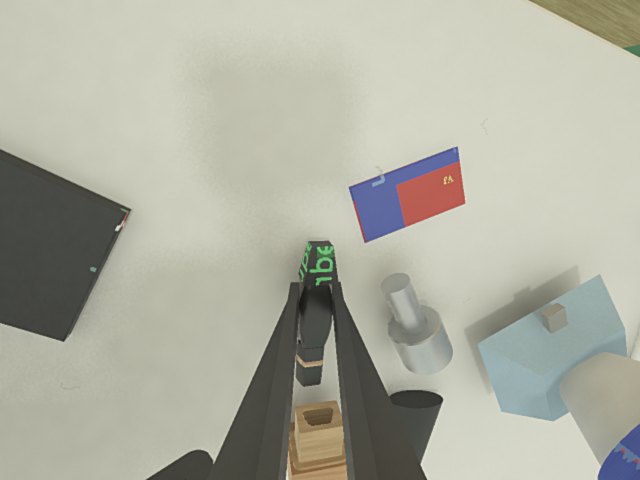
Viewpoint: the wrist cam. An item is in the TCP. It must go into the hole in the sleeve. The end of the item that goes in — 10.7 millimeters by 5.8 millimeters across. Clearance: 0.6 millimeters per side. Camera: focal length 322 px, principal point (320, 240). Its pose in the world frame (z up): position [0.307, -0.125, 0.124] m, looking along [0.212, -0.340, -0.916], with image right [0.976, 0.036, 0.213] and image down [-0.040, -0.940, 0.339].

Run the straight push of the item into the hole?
No. Swing the item's back end 2 degrees to the left, pivoting on its tip. Turn it 3 degrees clockwise, as seen from its back end. Shift the item 0.4 cm to the right and 0.5 cm nearer to the camera. Then guide it straight in.

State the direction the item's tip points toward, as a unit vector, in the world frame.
[-0.04, -1.00, 0.00]

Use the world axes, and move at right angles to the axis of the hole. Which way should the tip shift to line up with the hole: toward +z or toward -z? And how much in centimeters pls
0.5 cm +z

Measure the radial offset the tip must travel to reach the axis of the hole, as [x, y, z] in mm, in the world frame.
[2.8, 0.0, 5.4]
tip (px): (310, 380)
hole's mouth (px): (319, 415)
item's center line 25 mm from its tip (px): (314, 324)
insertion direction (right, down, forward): [-0.04, 0.94, 0.34]
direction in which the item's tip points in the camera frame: [-0.07, 0.94, 0.33]
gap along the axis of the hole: 1.3 cm
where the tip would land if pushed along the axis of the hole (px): (309, 405)
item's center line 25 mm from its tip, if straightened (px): (311, 324)
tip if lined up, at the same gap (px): (320, 390)
